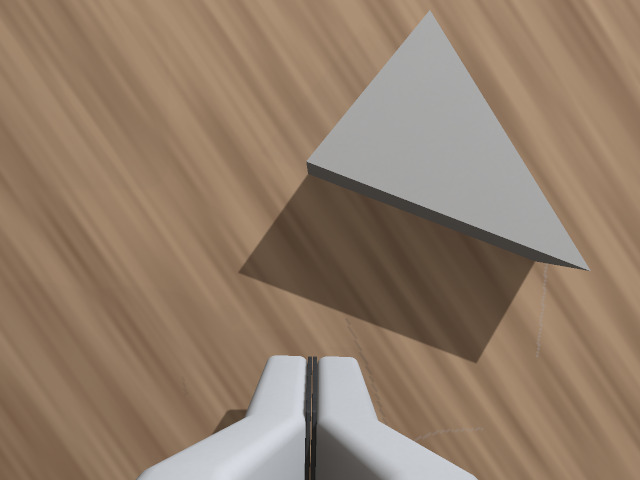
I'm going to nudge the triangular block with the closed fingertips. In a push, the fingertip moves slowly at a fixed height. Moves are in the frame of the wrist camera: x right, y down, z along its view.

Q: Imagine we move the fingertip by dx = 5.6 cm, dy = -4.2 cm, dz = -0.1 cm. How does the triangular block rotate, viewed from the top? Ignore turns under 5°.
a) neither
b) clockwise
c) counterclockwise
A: c
